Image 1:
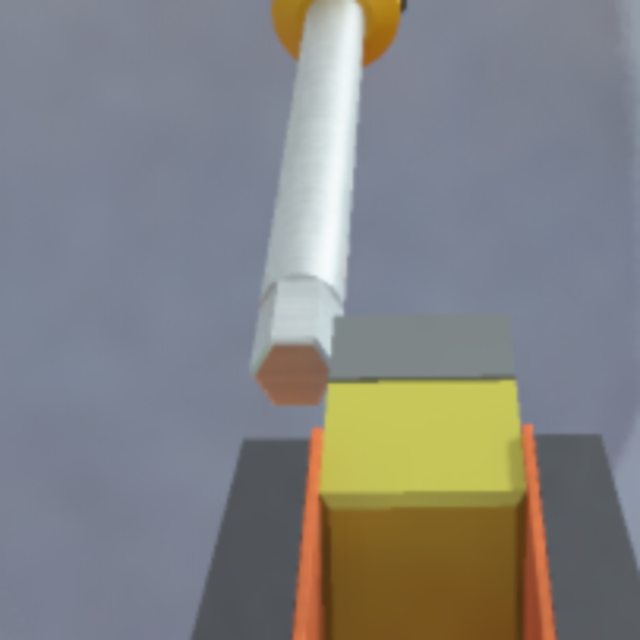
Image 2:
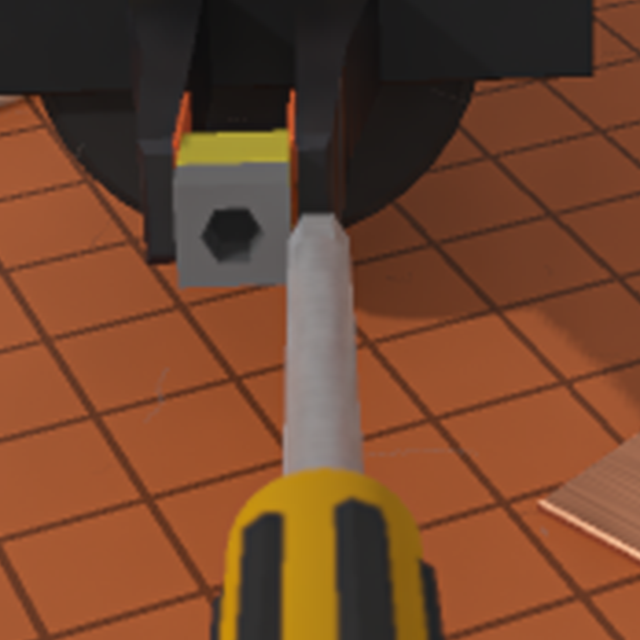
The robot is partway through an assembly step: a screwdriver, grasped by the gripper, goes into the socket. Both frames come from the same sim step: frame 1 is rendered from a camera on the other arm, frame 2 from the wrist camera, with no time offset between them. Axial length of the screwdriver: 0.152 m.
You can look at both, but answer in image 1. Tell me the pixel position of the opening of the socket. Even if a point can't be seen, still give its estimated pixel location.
[421, 385]
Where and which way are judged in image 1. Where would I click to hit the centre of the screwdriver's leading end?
[294, 374]
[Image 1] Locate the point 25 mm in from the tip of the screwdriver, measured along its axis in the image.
[310, 231]
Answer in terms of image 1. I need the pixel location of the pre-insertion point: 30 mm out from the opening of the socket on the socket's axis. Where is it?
[420, 215]
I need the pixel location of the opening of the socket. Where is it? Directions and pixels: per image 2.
[232, 235]
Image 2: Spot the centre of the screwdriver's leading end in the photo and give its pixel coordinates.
[318, 238]
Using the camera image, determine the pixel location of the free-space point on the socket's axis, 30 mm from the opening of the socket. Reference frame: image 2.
[223, 322]
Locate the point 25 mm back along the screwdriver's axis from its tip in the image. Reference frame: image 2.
[320, 310]
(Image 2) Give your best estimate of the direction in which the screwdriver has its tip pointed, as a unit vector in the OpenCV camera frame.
[-0.05, -0.37, 0.93]
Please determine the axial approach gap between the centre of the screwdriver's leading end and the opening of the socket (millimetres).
2
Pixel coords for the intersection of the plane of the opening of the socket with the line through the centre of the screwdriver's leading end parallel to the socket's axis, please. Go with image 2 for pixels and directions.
[318, 233]
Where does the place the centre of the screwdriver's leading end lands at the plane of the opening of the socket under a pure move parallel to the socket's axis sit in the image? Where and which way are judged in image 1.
[292, 388]
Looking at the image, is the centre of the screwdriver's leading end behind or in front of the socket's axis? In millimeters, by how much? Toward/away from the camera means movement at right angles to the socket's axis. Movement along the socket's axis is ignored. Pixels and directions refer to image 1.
1 mm behind
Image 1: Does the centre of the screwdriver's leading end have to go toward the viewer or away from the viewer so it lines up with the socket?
Toward
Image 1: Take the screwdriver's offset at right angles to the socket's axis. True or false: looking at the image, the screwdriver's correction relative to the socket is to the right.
True
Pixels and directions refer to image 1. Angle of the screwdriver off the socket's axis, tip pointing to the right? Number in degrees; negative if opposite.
0
